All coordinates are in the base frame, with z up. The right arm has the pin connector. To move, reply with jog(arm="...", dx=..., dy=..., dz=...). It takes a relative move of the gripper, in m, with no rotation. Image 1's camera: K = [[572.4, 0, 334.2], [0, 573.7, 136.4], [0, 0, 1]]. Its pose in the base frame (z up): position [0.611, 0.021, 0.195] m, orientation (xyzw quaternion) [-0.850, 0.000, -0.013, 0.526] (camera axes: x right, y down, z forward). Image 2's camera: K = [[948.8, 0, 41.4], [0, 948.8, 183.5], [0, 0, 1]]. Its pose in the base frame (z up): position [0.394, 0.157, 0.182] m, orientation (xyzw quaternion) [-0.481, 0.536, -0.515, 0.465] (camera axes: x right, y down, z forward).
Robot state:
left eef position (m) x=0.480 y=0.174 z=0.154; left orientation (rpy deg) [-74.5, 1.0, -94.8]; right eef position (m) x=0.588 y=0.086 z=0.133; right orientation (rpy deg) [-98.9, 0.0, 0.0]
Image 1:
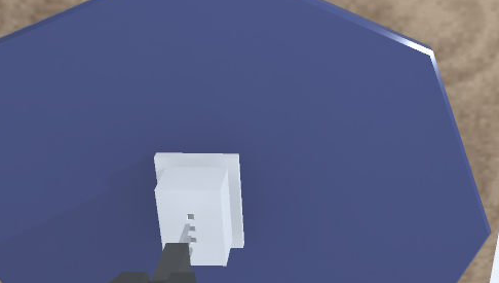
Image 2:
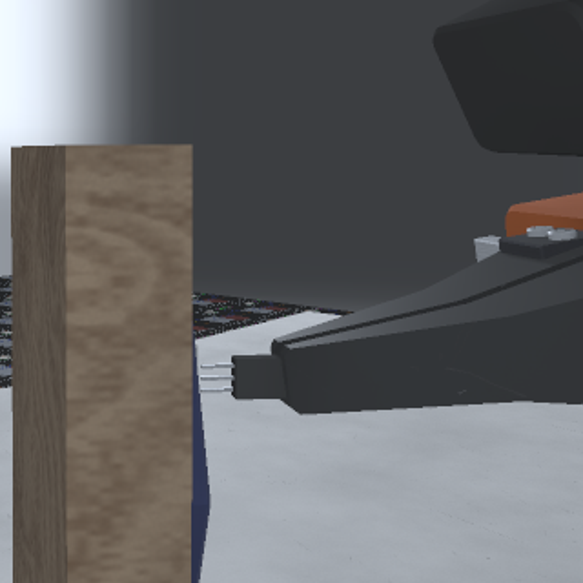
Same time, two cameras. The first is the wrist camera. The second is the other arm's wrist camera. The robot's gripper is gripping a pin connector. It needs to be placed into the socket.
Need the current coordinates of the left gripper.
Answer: x=0.480 y=0.174 z=0.154

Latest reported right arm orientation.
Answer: [-98.9, 0.0, 0.0]

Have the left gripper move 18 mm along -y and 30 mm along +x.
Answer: jog(arm="left", dx=0.030, dy=-0.018, dz=0.000)
